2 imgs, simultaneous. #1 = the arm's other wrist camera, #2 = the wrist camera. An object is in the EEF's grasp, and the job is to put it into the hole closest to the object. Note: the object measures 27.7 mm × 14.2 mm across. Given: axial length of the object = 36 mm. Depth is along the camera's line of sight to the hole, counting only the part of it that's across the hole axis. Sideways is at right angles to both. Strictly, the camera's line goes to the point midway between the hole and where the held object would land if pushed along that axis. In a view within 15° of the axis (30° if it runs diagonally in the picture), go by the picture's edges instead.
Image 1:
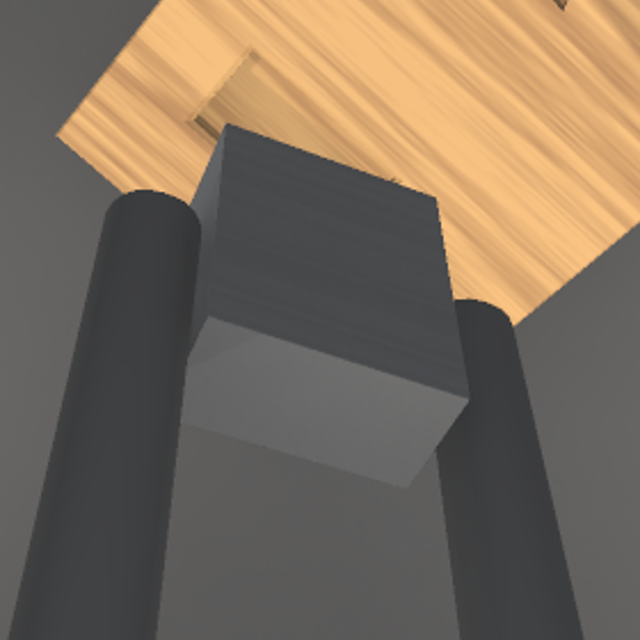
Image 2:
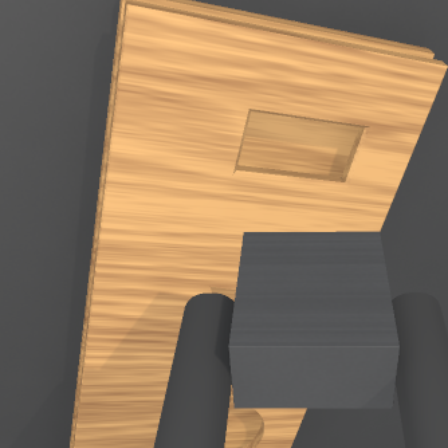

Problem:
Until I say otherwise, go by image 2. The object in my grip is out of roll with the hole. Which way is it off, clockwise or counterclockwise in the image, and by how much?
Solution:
Counterclockwise, by 16°.
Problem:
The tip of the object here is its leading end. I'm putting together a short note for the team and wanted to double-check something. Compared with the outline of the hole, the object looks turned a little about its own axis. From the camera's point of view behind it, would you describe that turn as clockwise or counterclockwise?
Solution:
Counterclockwise
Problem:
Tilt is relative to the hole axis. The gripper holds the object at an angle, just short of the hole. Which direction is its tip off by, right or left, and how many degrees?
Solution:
Right, 13 degrees
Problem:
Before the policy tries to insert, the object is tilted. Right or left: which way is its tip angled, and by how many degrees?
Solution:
Right, 13 degrees
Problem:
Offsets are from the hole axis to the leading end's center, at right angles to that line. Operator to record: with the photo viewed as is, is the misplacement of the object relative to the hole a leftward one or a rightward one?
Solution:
Leftward
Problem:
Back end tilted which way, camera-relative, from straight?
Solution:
Toward the camera.
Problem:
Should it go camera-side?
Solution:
Yes.
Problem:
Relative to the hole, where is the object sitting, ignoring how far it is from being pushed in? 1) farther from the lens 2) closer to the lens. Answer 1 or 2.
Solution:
1
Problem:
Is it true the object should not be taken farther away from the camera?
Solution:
Yes
